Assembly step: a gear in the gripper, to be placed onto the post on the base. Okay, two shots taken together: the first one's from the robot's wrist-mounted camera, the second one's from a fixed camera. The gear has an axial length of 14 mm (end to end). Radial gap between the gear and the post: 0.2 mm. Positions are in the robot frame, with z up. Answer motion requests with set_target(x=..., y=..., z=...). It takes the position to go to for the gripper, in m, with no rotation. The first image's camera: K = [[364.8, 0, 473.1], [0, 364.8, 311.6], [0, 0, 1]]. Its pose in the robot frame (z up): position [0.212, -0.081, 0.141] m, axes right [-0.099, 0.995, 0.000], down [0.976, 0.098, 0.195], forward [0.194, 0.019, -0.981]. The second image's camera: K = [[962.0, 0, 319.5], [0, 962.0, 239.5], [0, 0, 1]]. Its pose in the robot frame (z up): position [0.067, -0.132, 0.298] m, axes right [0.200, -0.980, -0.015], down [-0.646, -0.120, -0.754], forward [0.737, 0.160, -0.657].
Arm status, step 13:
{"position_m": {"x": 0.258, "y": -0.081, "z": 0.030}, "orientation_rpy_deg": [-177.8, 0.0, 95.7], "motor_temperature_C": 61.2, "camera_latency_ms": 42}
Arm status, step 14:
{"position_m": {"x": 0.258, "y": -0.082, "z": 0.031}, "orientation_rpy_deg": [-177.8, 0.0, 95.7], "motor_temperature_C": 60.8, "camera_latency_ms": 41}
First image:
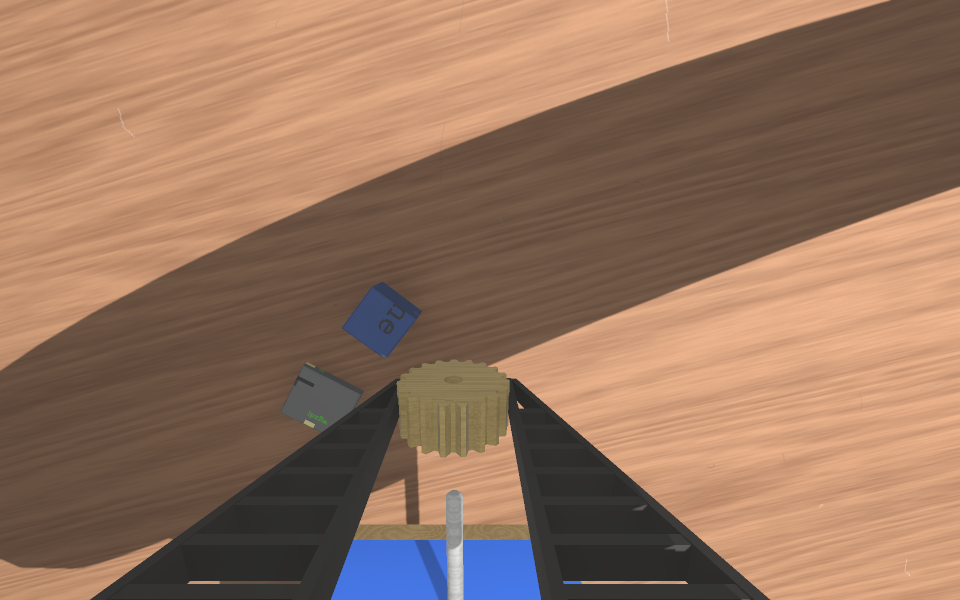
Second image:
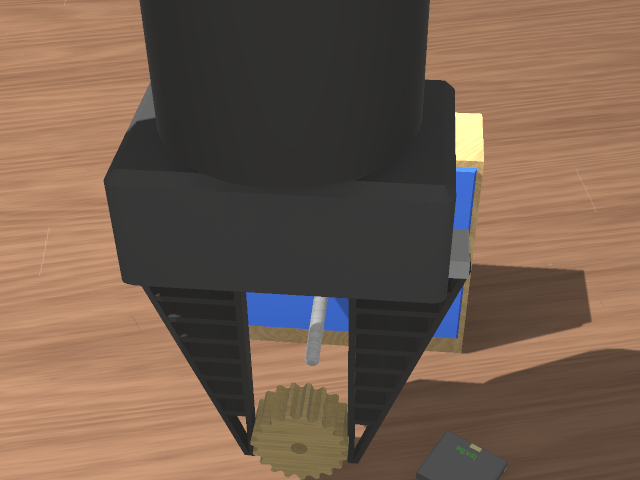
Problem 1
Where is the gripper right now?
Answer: {"x": 0.258, "y": -0.082, "z": 0.031}

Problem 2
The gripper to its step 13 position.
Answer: set_target(x=0.258, y=-0.081, z=0.030)

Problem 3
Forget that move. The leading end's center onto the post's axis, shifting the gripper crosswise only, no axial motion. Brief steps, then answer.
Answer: Now at {"x": 0.258, "y": -0.082, "z": 0.031}
Move by {"x": 0.000, "y": 0.000, "z": 0.002}
x: 0.258 + 0.000 = 0.258
y: -0.082 + 0.000 = -0.082
z: 0.031 + 0.002 = 0.033
Final answer: set_target(x=0.258, y=-0.082, z=0.033)
